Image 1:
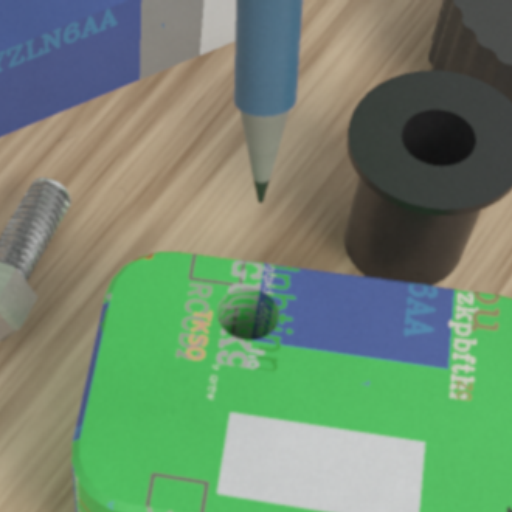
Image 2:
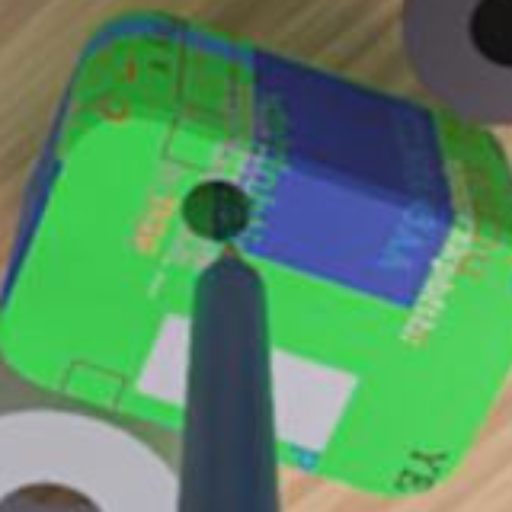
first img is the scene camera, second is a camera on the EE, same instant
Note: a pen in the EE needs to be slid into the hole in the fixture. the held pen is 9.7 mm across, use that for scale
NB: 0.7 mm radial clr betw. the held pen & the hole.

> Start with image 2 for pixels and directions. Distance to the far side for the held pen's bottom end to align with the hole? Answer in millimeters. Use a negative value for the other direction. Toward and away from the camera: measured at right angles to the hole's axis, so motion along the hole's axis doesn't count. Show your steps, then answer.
Image 2: leading end at (229, 244), hole at (216, 210)
Image 1: leading end at (260, 201), hole at (248, 313)
Let g be the gap along the axis, d the offset away from image 2's camera, and s the offset to the right in image 2
s ≈ 2.1 mm
In image 2 it looks 4.5 mm out along the axis: 0.57 g + 0.82 d - 0.01 s = 4.5
In image 1 it looks 18.7 mm out along the axis: 0.55 g - 0.78 d + 0.29 s = 18.7
Solving: g = 20.5 mm, d = -8.7 mm
=> 8.7
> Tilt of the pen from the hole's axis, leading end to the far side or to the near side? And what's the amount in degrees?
Far side, 17 degrees
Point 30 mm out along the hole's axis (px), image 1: (266, 208)
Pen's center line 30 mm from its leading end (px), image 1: (267, 33)
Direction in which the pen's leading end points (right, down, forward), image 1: [0.10, 0.68, 0.73]
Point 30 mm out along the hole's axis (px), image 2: (212, 342)
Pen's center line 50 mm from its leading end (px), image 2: (229, 407)
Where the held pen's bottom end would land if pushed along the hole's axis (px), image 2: (231, 161)
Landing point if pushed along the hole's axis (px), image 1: (249, 272)
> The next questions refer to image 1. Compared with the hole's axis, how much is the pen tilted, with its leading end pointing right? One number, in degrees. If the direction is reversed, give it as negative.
6
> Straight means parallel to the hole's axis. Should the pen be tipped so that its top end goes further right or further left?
right
